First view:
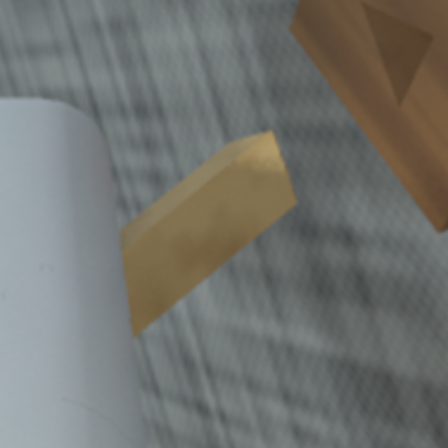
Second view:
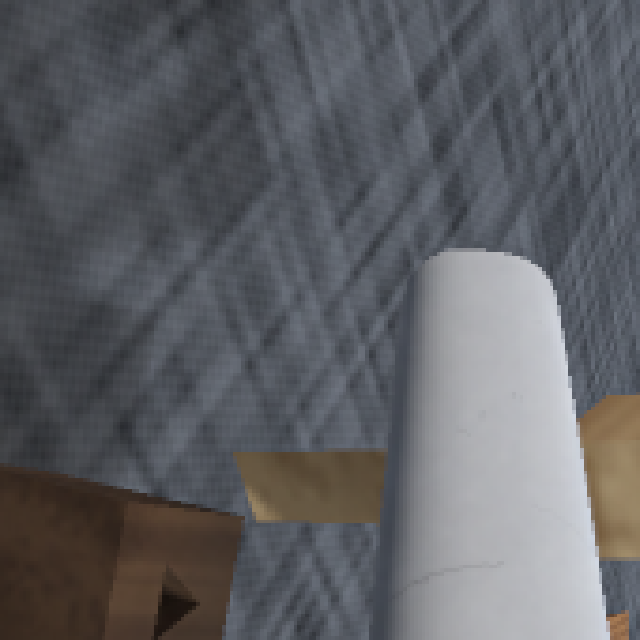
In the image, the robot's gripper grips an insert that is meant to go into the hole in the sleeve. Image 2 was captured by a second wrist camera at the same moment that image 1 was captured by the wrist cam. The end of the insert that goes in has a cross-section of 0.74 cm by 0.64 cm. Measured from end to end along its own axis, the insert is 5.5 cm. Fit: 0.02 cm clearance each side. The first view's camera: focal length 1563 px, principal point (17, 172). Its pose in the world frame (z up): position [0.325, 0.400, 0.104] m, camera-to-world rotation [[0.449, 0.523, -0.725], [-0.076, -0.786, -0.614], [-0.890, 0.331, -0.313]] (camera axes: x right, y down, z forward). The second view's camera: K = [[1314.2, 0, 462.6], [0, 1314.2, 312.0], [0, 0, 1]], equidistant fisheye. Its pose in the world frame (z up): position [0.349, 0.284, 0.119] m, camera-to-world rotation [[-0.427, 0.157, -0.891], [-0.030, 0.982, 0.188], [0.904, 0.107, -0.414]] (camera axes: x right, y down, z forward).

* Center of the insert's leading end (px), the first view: (269, 155)
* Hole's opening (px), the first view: (397, 48)
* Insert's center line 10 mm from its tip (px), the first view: (175, 231)
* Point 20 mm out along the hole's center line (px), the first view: (151, 140)
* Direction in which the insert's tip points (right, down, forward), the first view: [0.76, -0.58, 0.29]
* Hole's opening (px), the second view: (172, 603)
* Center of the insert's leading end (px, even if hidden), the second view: (255, 477)
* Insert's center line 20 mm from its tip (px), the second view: (411, 477)
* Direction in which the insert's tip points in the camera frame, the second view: [-0.80, 0.08, 0.59]
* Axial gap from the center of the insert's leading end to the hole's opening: 5.3 mm
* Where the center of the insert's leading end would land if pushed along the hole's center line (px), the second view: (213, 469)
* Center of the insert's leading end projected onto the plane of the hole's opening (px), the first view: (326, 133)

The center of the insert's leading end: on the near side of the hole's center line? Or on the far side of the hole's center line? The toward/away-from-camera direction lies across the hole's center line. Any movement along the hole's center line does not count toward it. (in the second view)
Far side

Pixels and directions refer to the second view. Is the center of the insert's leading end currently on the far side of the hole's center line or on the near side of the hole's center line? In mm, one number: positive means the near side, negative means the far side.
-1.6

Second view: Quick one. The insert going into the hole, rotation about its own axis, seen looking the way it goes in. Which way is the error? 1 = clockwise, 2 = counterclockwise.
2

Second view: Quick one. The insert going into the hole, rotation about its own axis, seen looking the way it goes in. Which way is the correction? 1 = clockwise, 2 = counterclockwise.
1

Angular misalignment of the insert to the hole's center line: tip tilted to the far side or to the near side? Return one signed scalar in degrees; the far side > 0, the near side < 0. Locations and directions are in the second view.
+15

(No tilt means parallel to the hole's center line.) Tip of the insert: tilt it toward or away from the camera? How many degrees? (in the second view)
Toward, 15°

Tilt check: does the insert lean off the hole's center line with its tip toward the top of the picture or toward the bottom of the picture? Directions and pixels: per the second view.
Down

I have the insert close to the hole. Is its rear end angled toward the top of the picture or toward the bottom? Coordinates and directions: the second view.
Top
